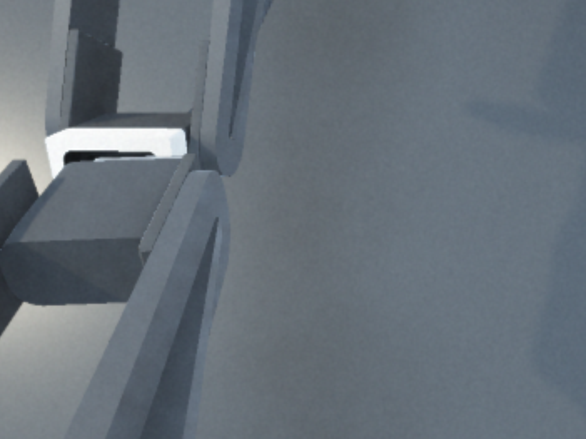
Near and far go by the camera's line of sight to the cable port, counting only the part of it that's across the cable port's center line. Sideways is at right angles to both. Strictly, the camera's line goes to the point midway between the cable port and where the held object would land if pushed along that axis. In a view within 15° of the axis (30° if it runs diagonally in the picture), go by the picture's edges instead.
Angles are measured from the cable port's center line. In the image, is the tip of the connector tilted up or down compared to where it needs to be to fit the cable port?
up

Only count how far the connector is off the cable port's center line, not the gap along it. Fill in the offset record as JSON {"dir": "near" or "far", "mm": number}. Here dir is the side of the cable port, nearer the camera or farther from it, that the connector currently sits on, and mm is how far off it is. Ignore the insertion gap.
{"dir": "near", "mm": 7}
